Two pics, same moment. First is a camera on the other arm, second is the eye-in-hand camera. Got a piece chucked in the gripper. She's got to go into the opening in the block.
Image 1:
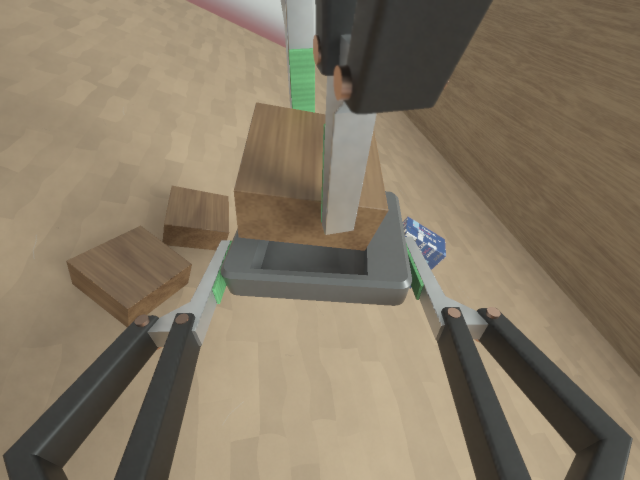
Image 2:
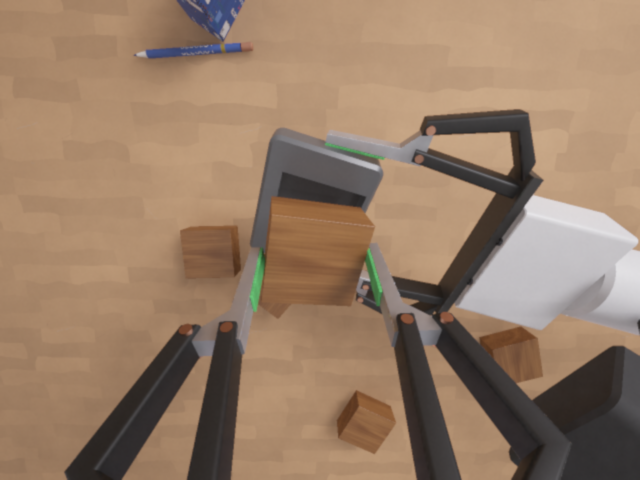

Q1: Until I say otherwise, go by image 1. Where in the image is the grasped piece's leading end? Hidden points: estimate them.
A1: (305,197)
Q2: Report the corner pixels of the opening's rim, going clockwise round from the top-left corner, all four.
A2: (273,196), (365,199), (367,275), (250,268)
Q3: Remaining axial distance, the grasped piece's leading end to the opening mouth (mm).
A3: 20.2 mm
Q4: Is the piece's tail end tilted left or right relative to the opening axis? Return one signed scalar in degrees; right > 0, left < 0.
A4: 11.0
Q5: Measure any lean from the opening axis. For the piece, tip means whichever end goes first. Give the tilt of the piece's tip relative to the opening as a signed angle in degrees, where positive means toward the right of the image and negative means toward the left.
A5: -11.0°
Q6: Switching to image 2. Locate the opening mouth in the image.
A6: (313,219)
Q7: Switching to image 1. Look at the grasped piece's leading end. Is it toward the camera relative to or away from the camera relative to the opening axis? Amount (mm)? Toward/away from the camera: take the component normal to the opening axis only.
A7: Away, 0.7 mm
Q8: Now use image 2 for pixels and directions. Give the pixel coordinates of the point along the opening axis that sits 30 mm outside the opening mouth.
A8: (310,248)
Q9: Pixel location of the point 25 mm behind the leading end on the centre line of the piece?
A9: (315,264)
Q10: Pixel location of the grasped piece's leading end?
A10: (309,242)
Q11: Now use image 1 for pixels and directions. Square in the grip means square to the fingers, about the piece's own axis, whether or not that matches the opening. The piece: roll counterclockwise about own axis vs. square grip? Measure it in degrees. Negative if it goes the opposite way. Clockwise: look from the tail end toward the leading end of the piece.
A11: -12.4
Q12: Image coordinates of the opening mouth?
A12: (314,230)
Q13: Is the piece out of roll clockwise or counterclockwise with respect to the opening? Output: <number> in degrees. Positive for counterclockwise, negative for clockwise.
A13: 5.5
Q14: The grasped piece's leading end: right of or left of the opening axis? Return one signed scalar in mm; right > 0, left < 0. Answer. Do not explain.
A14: -2.9
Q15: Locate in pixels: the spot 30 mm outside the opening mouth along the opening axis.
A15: (311,180)
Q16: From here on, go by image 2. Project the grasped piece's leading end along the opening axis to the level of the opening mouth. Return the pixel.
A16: (311,223)
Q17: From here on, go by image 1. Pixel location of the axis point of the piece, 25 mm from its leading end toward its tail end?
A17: (314,153)
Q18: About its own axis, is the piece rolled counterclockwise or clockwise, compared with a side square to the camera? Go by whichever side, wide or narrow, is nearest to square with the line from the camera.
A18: Counterclockwise
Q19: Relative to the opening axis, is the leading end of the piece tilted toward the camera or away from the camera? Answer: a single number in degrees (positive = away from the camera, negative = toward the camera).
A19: 9.7
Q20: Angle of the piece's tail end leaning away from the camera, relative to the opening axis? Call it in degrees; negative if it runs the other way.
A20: -9.7
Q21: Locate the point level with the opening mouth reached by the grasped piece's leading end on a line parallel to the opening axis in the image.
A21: (308,229)
